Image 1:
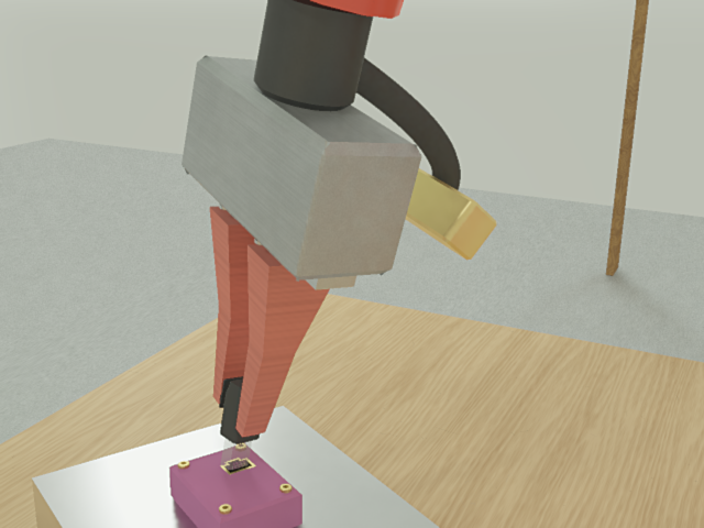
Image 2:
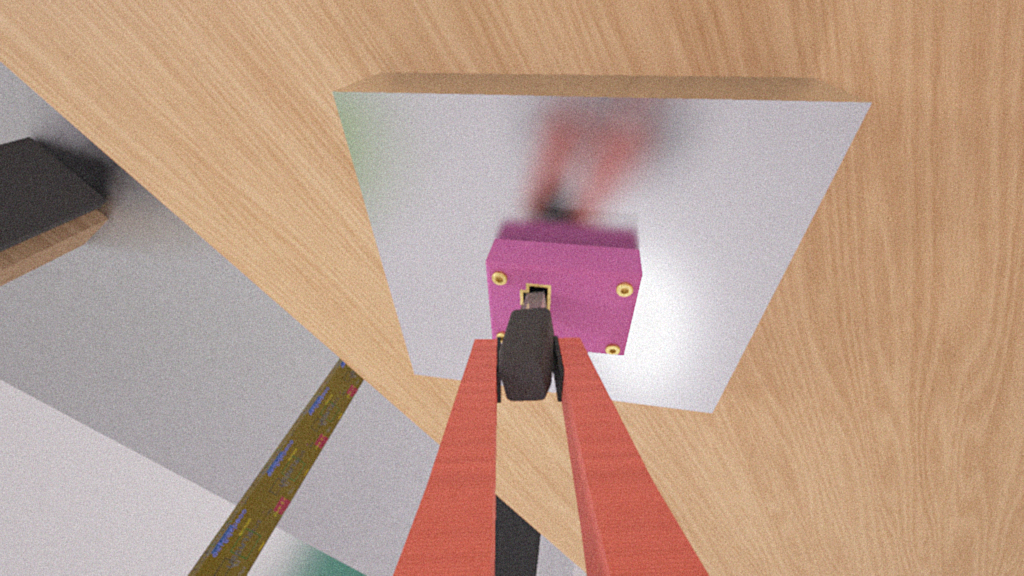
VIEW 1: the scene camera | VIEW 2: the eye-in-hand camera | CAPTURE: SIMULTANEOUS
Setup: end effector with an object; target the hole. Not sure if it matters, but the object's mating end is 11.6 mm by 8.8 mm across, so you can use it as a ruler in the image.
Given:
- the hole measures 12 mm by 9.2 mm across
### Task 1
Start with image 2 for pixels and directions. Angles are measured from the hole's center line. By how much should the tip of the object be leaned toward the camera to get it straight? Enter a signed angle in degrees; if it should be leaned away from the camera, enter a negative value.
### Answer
11°
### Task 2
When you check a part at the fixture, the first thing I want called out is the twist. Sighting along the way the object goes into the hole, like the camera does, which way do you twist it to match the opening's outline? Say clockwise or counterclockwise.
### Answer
clockwise
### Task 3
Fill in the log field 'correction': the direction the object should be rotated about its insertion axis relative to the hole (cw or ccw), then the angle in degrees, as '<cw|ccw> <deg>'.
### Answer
cw 11
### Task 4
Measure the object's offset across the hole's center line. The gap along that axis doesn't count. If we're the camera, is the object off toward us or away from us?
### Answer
away from us
